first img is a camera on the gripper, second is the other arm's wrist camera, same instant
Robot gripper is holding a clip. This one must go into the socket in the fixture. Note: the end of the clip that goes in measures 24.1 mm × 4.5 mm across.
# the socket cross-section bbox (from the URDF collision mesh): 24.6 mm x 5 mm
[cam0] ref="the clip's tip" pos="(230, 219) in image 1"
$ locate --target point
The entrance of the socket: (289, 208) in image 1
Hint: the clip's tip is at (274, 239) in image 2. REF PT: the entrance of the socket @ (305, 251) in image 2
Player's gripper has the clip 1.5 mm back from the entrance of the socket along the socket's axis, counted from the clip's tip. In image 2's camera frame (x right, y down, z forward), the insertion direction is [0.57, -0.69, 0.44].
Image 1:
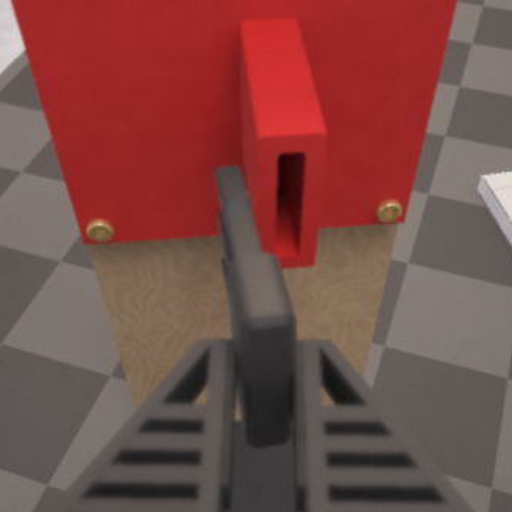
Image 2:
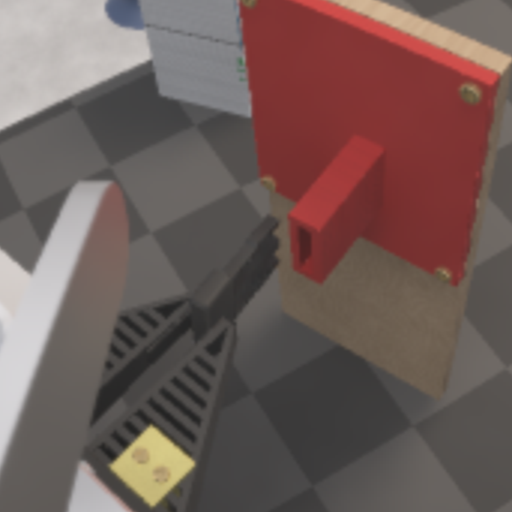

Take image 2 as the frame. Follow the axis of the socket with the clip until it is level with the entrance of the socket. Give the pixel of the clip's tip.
(276, 235)
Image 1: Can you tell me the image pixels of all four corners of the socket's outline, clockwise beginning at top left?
(277, 153), (306, 151), (299, 255), (274, 257)
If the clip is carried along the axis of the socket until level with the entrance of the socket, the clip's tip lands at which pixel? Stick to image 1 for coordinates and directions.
(229, 214)
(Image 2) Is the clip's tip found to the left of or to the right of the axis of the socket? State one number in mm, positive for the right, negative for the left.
-10.1
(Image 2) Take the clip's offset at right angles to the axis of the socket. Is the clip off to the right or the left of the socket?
It's off to the left.
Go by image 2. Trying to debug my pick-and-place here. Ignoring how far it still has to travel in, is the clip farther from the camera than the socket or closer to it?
Farther
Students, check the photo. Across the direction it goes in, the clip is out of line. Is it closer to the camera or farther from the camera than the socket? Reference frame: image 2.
Farther
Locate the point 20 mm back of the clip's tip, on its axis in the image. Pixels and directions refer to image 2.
(240, 281)
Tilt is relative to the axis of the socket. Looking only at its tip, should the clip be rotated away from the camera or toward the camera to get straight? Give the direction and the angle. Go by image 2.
Toward the camera, 8°
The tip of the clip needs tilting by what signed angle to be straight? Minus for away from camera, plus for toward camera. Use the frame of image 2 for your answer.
+8°
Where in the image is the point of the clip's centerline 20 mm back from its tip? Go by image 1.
(246, 290)
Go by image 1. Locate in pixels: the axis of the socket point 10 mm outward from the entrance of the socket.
(296, 246)
